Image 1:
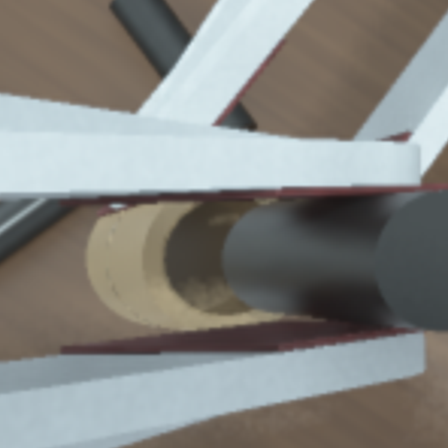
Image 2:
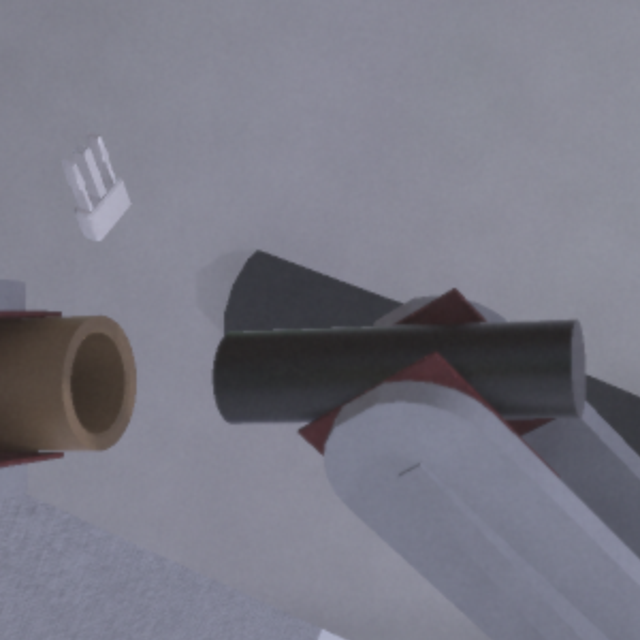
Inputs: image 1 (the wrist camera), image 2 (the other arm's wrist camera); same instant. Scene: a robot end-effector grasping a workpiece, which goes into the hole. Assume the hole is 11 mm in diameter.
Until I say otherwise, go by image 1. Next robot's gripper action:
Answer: It's lined up and straight, so slide it straight in.

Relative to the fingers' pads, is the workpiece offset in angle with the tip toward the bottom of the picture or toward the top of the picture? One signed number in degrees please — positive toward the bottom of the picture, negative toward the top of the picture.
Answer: 0
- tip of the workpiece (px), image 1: [284, 256]
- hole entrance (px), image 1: [231, 256]
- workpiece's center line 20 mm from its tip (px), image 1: [363, 258]
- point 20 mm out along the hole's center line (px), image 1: [298, 257]
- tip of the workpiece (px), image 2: [233, 377]
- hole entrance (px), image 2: [101, 382]
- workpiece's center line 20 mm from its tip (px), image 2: [415, 372]
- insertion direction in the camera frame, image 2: [-0.98, 0.04, 0.21]
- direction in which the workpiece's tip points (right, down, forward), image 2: [-0.98, 0.04, 0.21]
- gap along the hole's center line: 15 mm
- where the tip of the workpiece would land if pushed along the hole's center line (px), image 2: [100, 381]
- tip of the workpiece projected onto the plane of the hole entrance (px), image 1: [233, 255]
